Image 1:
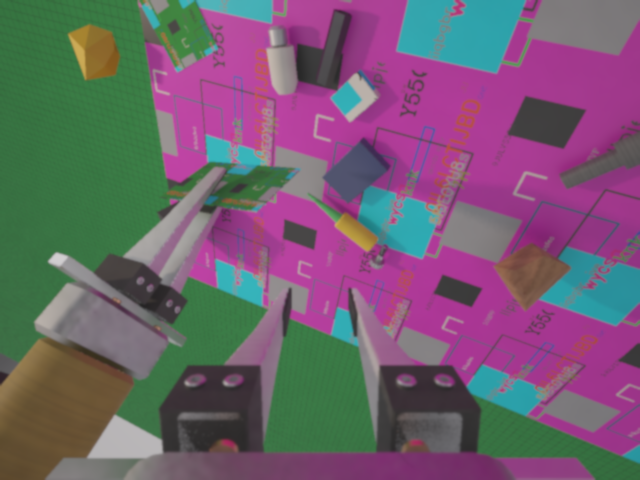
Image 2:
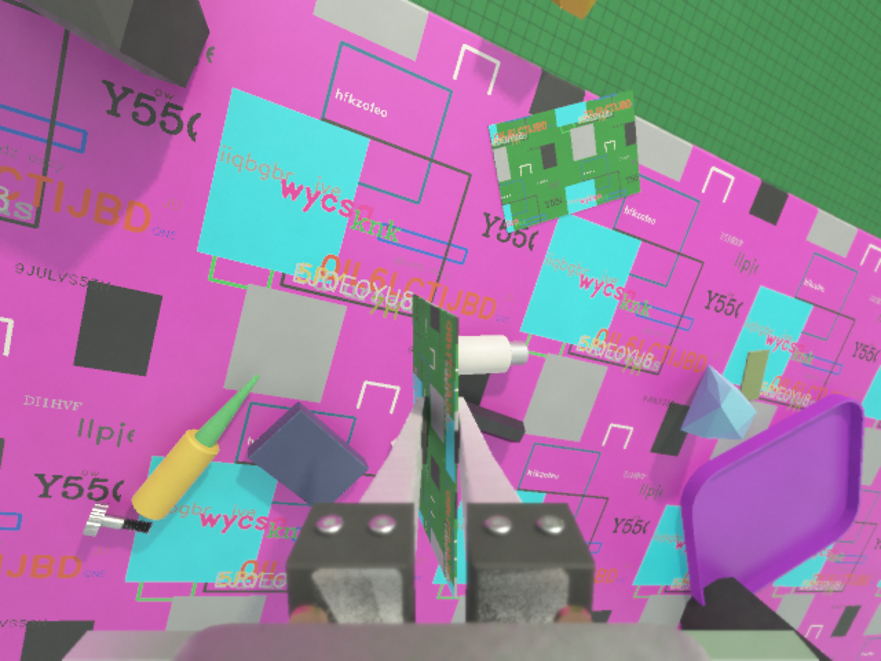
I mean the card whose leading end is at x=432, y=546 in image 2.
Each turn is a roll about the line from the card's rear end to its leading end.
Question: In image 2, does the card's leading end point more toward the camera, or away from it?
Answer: away

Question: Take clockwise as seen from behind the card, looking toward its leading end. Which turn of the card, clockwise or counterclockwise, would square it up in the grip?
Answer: clockwise

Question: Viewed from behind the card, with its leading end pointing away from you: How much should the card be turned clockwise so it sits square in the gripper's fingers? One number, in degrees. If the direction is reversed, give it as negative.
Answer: 16

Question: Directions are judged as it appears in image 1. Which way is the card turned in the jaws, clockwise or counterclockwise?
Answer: clockwise

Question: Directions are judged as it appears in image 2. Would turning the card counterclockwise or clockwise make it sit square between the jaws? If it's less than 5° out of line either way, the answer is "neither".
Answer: clockwise
